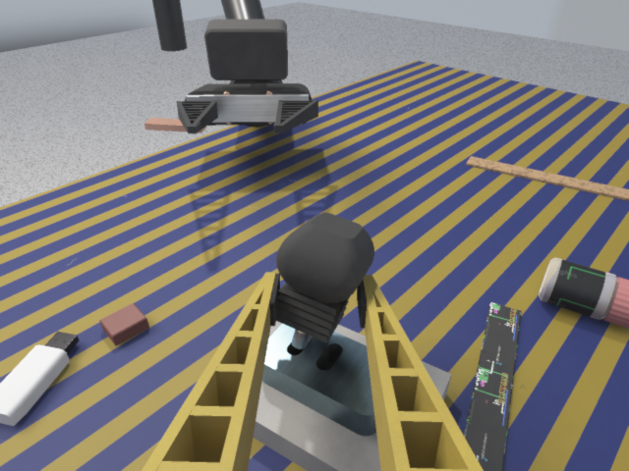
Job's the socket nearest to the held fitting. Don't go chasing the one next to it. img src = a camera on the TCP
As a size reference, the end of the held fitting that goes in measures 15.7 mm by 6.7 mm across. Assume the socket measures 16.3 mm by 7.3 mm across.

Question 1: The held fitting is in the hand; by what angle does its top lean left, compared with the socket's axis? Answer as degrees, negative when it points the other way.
-16
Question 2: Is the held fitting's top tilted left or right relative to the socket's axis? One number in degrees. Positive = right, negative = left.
16
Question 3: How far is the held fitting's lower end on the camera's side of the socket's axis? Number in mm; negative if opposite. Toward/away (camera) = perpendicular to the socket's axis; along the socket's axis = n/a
1.6
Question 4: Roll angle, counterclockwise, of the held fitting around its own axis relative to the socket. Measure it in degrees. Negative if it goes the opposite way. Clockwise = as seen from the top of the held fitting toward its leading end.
11
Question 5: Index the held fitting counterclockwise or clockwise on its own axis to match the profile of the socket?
clockwise
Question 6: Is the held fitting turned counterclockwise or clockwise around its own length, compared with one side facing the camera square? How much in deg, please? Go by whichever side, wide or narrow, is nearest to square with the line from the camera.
clockwise, 11°
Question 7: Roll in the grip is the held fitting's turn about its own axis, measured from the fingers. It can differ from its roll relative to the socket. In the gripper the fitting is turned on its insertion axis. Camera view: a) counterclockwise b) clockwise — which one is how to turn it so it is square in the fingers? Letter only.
a
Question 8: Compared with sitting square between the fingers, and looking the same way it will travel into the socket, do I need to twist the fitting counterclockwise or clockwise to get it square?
counterclockwise
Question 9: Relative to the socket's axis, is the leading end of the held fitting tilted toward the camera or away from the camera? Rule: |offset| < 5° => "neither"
toward
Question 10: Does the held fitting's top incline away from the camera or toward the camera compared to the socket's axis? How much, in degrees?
away, 13°
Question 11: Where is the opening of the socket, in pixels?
(300, 342)
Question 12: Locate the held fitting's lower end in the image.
(302, 339)
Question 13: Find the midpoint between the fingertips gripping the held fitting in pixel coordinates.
(318, 284)
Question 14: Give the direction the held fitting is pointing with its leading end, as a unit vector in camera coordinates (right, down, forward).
[-0.26, 0.89, 0.36]
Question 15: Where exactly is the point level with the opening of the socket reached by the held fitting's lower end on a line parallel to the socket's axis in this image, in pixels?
(302, 345)
